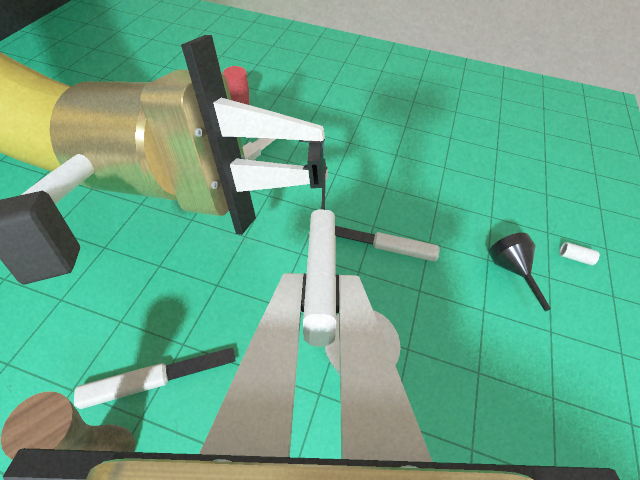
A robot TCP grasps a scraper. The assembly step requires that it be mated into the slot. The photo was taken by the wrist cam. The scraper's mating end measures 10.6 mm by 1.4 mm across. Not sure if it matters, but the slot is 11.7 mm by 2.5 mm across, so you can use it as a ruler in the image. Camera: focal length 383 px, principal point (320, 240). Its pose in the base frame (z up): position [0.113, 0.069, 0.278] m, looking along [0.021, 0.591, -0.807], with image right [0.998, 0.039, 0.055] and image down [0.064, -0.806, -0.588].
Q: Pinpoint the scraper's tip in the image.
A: (324, 167)
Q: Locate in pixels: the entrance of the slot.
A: (315, 174)
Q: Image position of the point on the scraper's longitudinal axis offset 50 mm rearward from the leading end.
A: (322, 226)
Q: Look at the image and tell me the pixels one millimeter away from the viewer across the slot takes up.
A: 1.7
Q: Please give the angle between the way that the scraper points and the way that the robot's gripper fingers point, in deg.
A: 0°
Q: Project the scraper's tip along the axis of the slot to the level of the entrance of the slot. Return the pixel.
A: (324, 165)
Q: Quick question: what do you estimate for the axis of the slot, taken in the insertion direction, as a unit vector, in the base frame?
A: [0.00, 0.97, -0.26]
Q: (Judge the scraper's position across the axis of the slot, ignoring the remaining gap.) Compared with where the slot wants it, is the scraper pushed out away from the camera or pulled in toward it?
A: Pulled in
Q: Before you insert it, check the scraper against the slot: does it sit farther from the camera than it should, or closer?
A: Closer
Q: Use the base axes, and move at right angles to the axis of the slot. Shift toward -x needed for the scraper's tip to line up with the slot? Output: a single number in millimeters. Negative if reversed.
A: 4.4
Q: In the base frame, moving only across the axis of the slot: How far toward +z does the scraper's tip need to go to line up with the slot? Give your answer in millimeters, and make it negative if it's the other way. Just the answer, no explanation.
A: -5.5
